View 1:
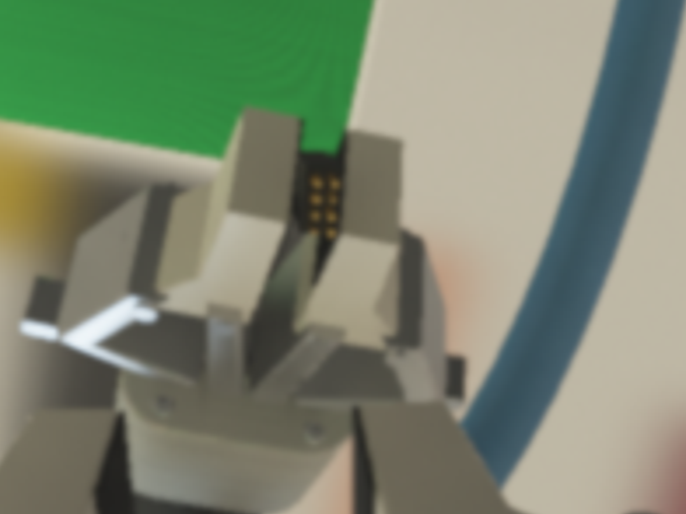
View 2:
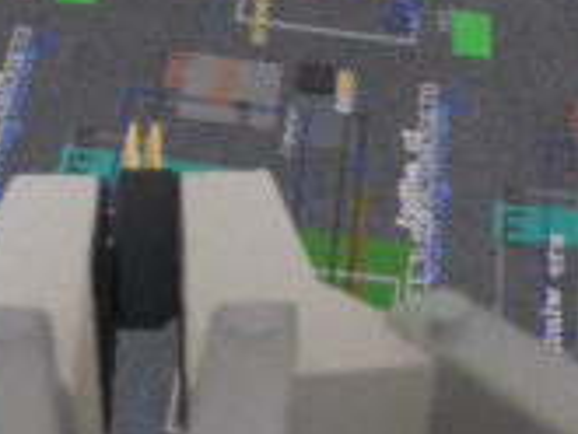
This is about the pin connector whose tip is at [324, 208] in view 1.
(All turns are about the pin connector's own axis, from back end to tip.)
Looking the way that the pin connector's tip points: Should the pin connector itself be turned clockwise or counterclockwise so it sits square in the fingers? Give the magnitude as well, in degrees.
9° counterclockwise
